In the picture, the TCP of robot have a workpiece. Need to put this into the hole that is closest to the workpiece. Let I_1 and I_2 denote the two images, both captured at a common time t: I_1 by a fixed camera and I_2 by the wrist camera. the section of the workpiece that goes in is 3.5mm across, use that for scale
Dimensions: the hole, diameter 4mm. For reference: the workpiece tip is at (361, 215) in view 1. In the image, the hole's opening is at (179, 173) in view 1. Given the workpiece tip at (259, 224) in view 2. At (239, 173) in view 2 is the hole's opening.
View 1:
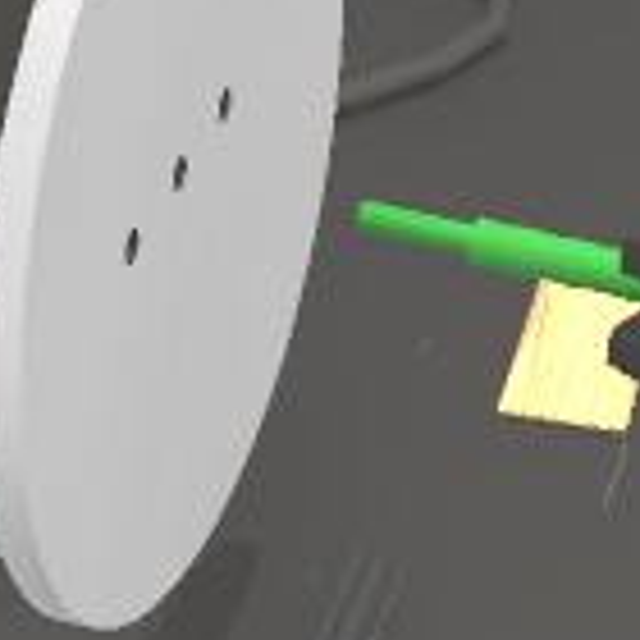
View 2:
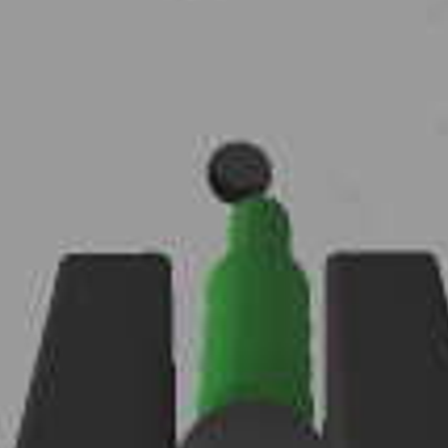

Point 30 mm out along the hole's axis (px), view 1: (425, 222)
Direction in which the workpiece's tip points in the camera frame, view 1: [-0.96, -0.23, 0.18]
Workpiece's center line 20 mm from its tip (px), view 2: (257, 330)
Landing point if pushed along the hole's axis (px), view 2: (267, 141)
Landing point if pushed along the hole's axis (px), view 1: (186, 180)

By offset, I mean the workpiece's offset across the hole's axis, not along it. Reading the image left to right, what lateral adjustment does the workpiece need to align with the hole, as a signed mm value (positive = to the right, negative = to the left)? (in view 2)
-2 mm

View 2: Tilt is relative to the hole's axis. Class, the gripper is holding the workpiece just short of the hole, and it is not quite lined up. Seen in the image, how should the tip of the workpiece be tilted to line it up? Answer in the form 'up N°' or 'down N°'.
down 2°

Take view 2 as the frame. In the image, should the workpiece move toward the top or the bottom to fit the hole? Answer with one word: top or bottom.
bottom

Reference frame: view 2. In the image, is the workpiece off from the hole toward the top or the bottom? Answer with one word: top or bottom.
top
